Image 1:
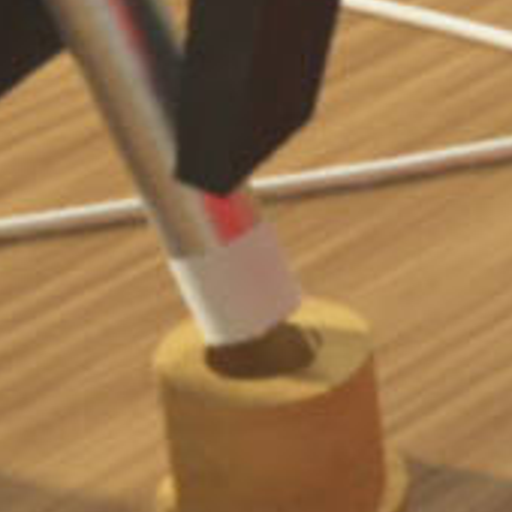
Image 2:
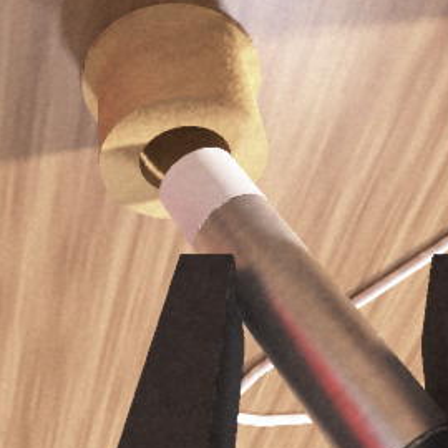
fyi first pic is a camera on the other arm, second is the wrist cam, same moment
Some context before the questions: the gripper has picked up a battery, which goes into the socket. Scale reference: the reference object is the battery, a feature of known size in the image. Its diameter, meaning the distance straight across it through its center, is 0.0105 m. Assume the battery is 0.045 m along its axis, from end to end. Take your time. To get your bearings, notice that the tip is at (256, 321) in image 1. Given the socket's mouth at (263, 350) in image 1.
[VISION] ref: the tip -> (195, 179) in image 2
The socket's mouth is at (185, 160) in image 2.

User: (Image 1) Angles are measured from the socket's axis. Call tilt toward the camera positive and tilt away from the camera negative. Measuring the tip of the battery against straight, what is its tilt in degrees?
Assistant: +12°

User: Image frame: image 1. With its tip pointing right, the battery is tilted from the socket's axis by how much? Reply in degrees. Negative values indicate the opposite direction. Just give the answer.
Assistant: 16

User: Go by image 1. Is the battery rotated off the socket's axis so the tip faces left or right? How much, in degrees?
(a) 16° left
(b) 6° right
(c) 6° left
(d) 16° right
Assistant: d

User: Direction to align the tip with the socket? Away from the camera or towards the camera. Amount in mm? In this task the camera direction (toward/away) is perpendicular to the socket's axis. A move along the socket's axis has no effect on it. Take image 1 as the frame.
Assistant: 1.3 mm towards

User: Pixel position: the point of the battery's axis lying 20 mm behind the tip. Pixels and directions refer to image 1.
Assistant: (172, 142)

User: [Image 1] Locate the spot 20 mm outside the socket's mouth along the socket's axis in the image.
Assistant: (238, 172)

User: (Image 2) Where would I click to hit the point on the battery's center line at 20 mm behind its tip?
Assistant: (277, 287)

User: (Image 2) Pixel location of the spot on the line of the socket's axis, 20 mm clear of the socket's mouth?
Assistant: (204, 283)

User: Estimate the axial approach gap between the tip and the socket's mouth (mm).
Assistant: 2.7

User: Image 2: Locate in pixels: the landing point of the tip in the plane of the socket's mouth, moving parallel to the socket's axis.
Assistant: (193, 164)

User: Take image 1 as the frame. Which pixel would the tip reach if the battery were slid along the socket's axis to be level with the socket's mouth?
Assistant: (260, 344)

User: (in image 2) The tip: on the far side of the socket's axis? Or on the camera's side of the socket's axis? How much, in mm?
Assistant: 1.0 mm to the far side

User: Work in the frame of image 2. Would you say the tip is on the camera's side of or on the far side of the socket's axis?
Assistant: Far side
